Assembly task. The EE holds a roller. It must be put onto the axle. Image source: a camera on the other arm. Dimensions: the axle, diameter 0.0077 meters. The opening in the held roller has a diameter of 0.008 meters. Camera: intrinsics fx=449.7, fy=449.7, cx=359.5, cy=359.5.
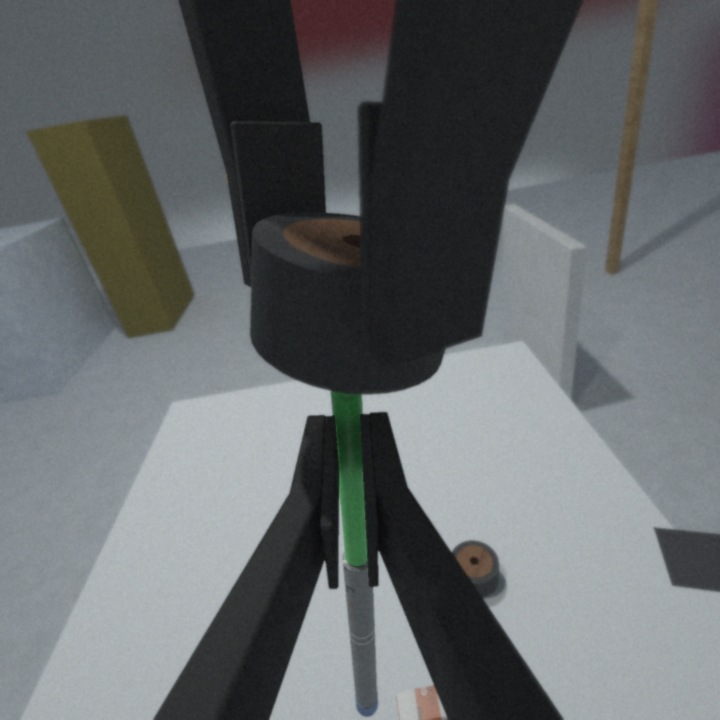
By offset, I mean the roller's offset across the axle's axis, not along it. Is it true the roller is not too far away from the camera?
Yes

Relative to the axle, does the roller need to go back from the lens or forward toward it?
Back from the lens, 5 mm.

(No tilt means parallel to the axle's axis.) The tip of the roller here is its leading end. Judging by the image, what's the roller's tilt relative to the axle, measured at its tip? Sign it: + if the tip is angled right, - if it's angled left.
-11°

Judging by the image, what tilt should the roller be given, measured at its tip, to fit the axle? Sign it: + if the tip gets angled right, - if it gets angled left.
11°

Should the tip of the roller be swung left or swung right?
It should be swung right.

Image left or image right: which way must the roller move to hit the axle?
Image left
